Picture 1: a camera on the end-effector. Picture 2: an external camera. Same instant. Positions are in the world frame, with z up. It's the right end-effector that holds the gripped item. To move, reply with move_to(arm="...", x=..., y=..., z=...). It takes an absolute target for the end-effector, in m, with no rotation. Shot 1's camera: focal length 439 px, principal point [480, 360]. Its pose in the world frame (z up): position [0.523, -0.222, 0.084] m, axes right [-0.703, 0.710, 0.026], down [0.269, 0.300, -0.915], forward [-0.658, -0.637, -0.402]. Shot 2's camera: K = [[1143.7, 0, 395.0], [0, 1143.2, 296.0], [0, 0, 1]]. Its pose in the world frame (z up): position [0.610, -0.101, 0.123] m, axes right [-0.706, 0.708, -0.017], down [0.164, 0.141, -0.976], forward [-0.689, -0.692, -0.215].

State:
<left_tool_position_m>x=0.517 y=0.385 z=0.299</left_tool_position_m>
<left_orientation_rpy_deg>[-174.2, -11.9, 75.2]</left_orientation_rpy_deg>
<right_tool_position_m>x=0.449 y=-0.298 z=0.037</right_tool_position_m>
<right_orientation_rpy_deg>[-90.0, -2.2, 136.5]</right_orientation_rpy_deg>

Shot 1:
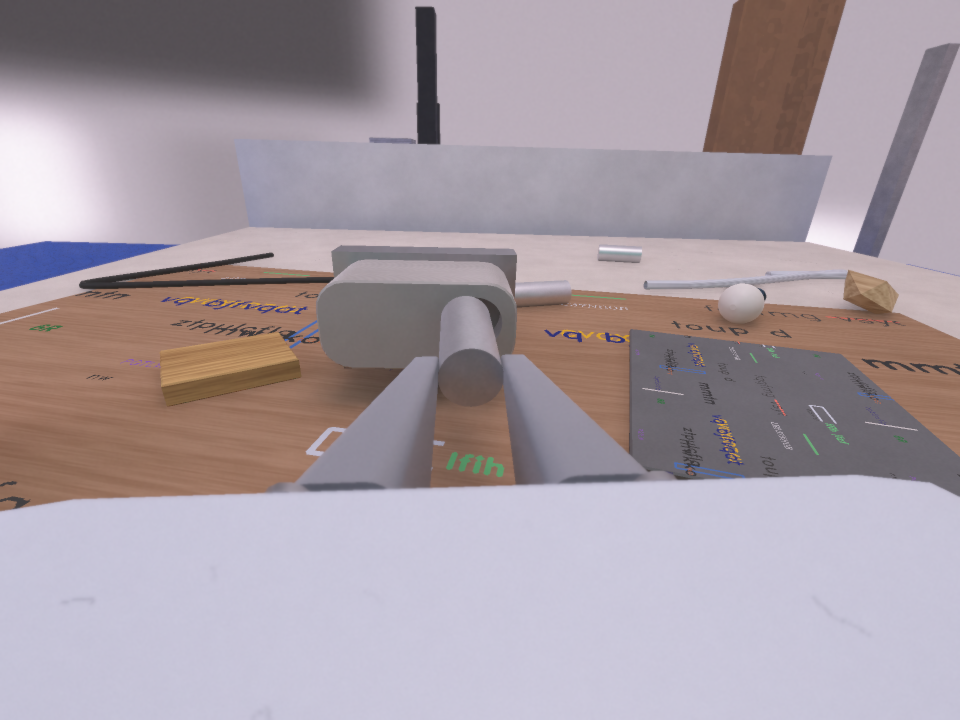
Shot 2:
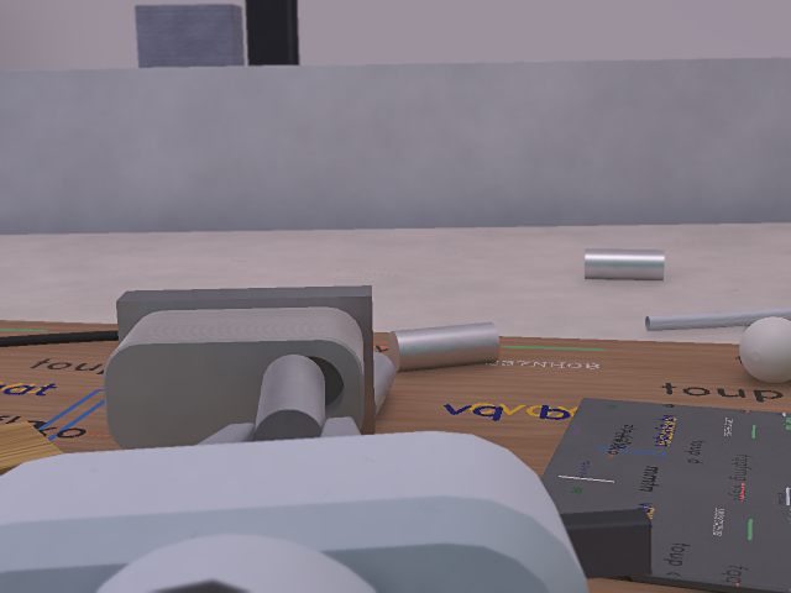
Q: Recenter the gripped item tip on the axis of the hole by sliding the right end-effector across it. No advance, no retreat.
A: move_to(arm="right", x=0.446, y=-0.296, z=0.033)
